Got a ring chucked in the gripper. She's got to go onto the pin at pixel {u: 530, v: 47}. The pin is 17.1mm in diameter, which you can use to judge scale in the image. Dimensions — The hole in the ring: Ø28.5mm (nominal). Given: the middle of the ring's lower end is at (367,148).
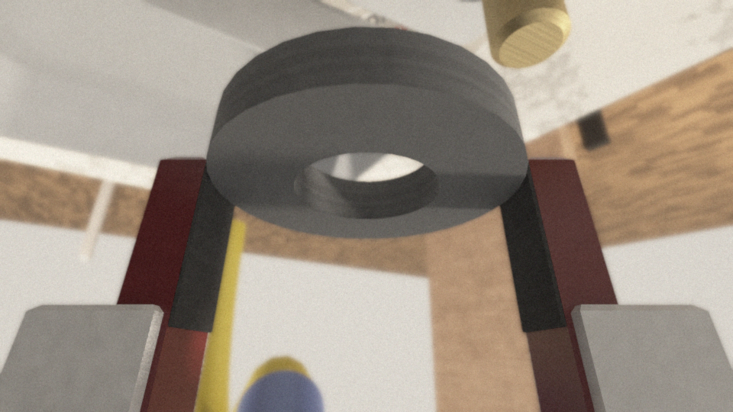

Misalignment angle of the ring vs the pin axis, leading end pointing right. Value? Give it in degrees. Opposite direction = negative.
-1
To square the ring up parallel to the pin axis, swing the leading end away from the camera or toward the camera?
Toward
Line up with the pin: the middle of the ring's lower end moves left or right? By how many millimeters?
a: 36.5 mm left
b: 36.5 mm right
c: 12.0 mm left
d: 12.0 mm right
b
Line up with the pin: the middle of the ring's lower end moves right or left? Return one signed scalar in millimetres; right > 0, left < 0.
36.5
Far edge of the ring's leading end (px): (396,203)
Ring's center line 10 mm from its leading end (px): (367,191)
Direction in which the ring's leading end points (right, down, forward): [0.00, -0.91, 0.42]
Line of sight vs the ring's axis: 56°
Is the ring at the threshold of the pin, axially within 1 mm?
No
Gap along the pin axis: 25.4 mm
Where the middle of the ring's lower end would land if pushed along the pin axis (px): (368,56)
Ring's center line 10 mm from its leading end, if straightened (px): (366,192)
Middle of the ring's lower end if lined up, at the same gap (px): (551,142)
